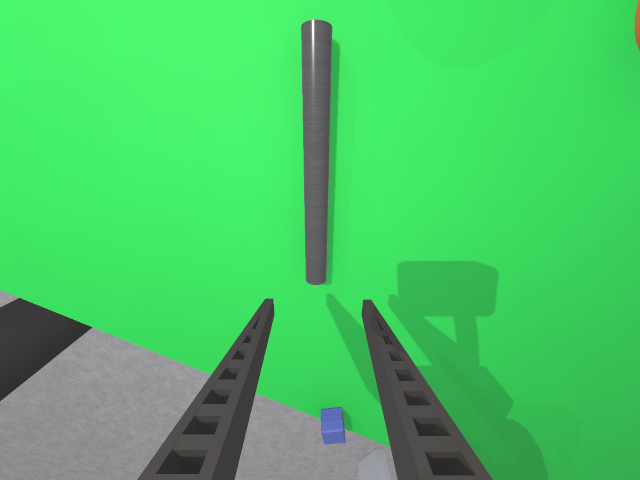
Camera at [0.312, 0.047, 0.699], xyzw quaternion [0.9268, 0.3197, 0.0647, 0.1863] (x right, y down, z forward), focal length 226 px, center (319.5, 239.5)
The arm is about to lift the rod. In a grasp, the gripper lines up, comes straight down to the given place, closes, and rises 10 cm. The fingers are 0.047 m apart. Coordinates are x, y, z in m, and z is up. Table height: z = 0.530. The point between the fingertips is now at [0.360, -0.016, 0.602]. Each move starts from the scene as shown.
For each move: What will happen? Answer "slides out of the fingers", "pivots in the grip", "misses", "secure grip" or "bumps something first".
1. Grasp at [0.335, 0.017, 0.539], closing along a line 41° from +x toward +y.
secure grip
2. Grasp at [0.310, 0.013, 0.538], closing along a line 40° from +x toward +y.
bumps something first
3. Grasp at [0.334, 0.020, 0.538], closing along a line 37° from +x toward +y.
secure grip
